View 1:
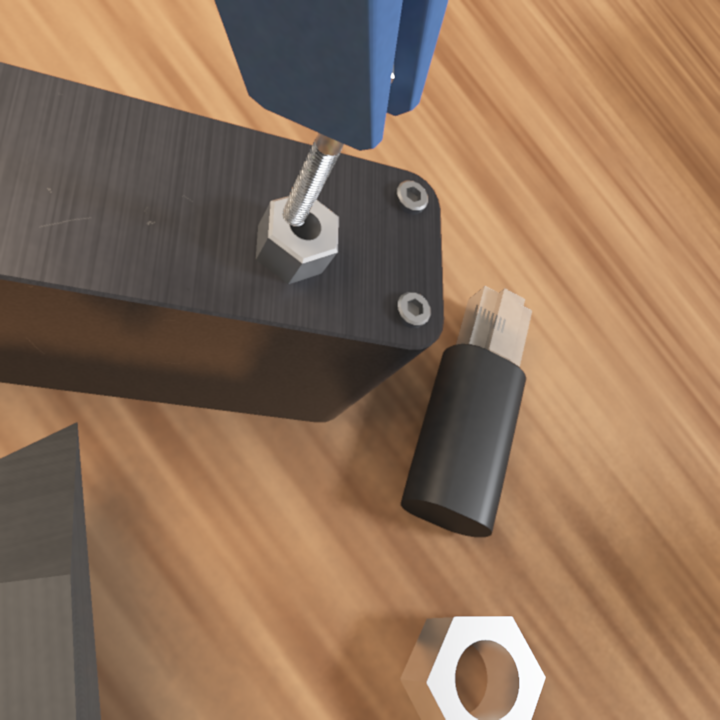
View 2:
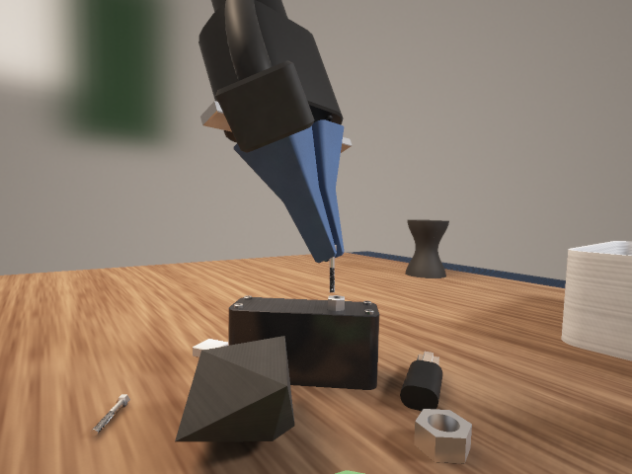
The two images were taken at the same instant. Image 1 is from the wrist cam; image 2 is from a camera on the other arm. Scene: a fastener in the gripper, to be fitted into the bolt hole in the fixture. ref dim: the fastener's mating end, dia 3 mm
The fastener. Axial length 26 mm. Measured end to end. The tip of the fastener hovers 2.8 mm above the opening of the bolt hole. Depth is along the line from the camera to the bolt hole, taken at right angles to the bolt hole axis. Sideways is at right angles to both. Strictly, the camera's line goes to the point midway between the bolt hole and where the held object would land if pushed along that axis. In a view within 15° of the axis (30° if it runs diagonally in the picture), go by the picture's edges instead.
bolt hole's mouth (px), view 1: (305, 225)
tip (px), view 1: (293, 216)
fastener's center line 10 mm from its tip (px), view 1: (318, 165)
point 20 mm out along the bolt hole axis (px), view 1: (366, 127)
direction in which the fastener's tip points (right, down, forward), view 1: [-0.35, 0.37, 0.86]
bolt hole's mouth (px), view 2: (336, 297)
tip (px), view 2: (332, 292)
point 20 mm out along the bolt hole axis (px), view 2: (337, 260)
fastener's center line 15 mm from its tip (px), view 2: (332, 264)
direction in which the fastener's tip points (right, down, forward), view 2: [0.01, 1.00, 0.03]
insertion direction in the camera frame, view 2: [-0.02, 1.00, 0.08]
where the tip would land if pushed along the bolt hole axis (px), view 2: (332, 297)
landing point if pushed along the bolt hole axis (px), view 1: (286, 227)

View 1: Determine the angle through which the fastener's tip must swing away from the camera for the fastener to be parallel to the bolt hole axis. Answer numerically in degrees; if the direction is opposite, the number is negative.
1

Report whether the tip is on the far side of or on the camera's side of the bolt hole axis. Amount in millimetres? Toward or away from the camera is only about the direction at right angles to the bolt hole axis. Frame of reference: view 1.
camera's side, 1.8 mm

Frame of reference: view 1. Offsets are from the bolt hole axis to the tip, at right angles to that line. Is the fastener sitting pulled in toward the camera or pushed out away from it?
Pulled in toward the camera, 1.8 mm.

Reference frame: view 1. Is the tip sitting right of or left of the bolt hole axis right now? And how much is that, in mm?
left, 1.8 mm

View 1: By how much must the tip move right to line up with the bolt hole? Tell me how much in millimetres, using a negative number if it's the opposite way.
1.8

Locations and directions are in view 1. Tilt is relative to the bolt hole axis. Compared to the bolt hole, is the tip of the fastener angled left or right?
Right.

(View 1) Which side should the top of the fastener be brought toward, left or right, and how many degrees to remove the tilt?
Right, 3°

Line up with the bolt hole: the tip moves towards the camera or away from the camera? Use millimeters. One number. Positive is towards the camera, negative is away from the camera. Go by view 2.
-0.9

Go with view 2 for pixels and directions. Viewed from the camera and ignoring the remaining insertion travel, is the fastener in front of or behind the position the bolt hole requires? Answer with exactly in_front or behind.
in_front

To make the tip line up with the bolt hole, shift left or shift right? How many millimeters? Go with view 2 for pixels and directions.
right, 2.4 mm
